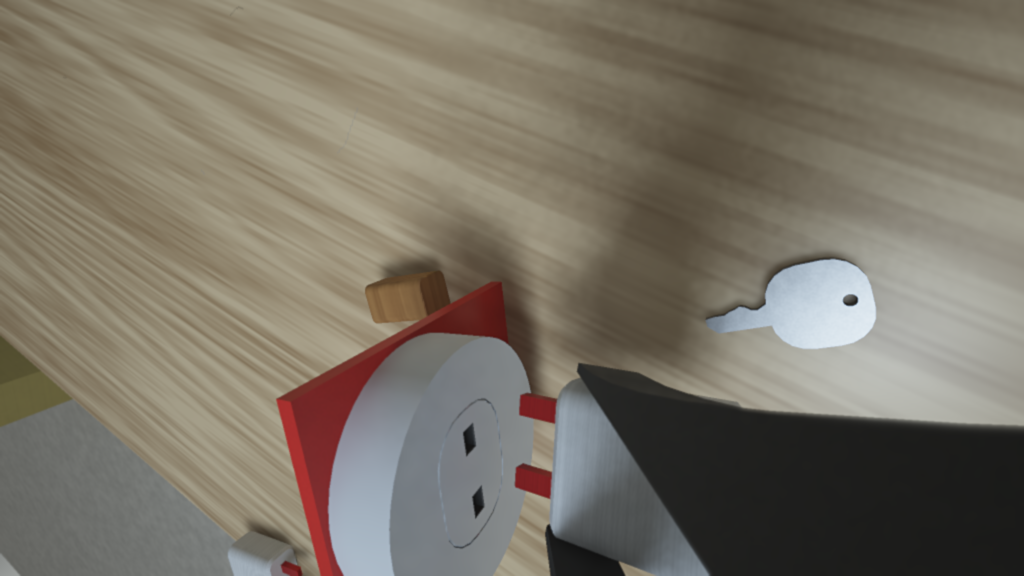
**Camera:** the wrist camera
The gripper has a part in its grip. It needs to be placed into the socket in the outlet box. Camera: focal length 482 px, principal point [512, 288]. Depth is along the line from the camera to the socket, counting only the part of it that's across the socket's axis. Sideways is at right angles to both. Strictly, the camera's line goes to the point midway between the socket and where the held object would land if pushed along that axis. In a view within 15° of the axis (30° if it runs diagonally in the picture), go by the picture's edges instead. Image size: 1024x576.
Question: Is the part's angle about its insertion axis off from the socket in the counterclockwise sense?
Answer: No.
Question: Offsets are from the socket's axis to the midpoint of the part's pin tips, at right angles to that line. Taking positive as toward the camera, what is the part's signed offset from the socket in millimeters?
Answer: -3.1 mm
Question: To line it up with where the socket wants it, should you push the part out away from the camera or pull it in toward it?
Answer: Pull in
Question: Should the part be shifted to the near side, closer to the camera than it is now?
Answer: Yes
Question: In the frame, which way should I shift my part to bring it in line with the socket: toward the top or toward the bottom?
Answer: bottom
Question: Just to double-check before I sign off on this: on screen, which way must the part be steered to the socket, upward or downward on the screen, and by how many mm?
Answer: Downward, 11.8 mm
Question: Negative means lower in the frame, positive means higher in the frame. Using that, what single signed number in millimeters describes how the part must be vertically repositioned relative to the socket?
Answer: -11.8 mm
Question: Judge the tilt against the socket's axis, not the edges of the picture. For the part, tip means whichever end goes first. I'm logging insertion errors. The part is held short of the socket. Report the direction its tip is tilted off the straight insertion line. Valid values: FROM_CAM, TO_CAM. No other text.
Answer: FROM_CAM
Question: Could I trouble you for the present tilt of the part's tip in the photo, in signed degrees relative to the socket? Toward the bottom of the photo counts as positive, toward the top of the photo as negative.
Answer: -3.9°
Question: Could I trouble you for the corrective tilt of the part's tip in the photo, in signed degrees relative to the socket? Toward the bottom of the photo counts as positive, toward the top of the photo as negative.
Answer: +3.9°
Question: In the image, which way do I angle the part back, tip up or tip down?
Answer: Tip down
